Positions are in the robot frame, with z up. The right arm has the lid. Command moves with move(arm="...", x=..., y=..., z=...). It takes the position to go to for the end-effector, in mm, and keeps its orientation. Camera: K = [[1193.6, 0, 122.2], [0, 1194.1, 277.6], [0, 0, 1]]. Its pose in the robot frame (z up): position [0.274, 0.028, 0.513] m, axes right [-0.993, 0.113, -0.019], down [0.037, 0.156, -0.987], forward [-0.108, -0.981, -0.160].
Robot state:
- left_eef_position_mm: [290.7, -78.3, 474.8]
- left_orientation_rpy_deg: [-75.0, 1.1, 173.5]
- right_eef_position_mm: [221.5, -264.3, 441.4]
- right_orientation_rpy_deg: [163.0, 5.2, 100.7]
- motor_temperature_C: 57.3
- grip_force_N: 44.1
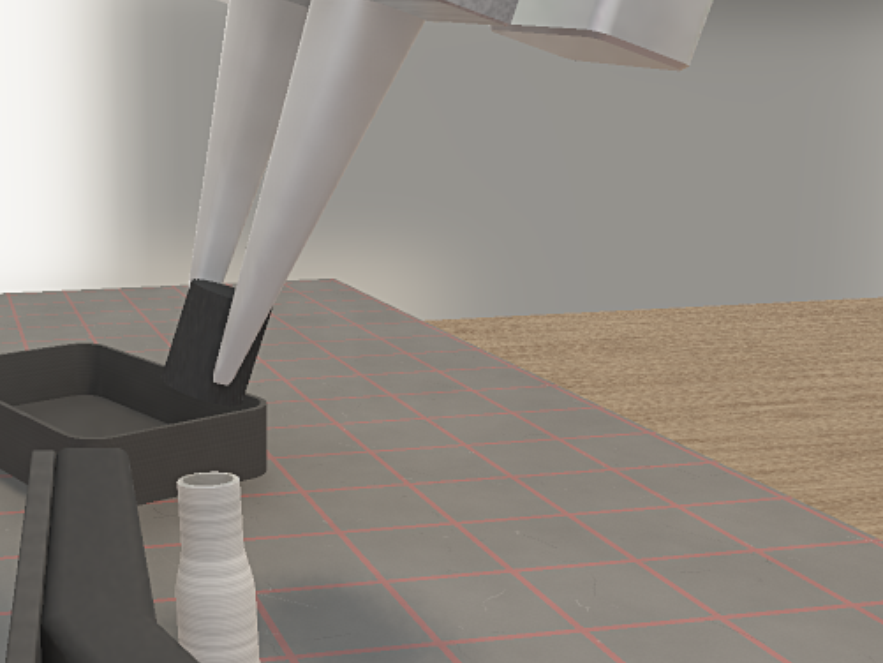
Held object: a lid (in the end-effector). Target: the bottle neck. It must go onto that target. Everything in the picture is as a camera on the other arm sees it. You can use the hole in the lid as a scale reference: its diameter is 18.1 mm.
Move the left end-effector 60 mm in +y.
move(arm="left", x=290.7, y=-18.3, z=474.8)
